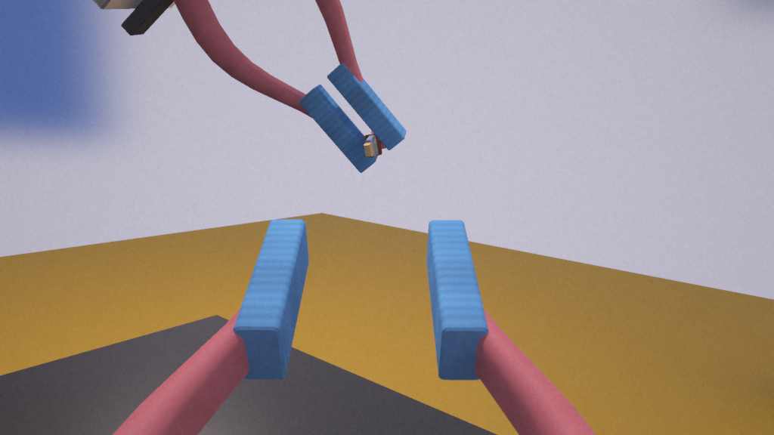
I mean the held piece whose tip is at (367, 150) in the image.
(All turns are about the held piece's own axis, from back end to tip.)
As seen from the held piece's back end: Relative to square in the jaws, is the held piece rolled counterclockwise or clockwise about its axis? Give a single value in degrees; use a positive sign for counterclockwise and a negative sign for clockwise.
29

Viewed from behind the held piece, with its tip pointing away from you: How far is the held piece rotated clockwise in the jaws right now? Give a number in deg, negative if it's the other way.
-29

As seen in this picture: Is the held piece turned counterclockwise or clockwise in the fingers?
Clockwise

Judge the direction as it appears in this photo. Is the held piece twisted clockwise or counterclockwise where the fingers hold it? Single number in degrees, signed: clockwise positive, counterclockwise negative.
29
